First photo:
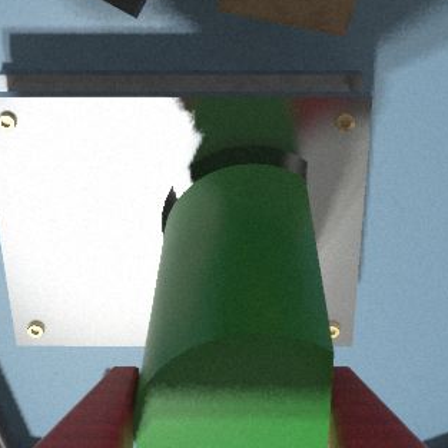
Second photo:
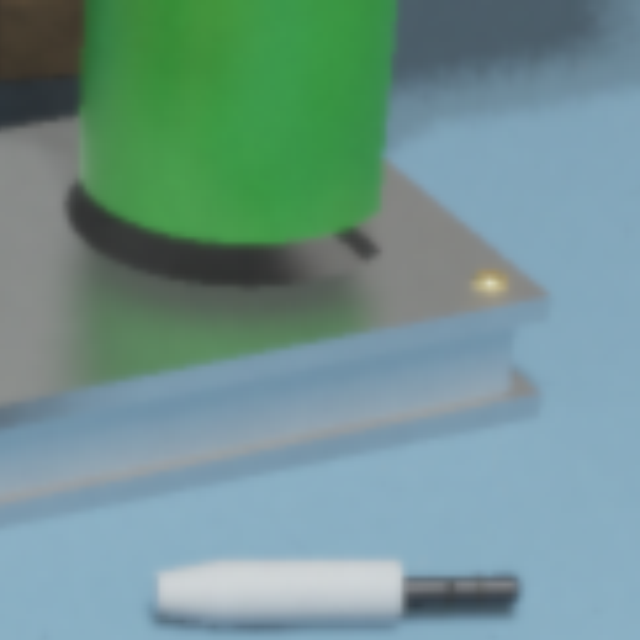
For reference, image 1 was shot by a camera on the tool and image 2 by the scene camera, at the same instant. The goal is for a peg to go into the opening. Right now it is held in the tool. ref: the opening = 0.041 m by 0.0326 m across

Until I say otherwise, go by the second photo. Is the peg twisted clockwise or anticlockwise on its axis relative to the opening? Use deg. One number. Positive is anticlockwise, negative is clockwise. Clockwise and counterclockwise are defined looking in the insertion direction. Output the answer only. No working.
0

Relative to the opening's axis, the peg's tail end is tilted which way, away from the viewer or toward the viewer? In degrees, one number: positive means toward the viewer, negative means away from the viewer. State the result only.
0

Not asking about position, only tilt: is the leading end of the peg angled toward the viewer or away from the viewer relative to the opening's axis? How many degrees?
0 deg
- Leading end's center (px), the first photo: (252, 241)
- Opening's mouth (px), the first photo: (251, 225)
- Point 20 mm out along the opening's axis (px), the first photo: (253, 280)
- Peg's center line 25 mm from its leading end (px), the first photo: (254, 317)
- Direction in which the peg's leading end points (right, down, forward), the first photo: [0.01, -0.40, 0.92]
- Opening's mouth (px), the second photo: (231, 211)
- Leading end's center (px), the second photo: (237, 172)
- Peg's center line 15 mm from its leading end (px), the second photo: (244, 57)
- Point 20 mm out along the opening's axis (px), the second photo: (241, 58)
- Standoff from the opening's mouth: 5.4 mm
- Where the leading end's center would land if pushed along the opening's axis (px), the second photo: (234, 213)
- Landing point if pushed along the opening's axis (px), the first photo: (252, 228)
